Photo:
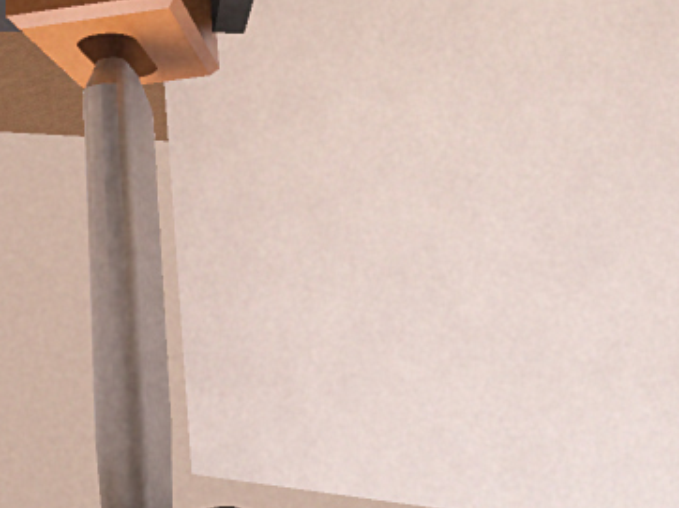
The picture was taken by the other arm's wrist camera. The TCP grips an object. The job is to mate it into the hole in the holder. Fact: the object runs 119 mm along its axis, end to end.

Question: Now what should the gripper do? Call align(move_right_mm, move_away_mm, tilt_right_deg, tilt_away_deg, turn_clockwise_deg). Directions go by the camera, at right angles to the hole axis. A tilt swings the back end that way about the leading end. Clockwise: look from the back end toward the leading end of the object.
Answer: align(0.2, 0.5, 0, 0, 0)
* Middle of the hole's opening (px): (118, 57)
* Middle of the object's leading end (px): (118, 69)
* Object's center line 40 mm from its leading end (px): (135, 436)
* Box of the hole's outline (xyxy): [76, 33, 157, 78]
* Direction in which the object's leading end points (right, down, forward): [-0.07, -0.94, 0.33]
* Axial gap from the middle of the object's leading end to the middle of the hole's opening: 0.002 m
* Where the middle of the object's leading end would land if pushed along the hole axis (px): (117, 56)
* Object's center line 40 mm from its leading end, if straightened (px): (135, 436)
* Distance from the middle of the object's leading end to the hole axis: 0.000 m
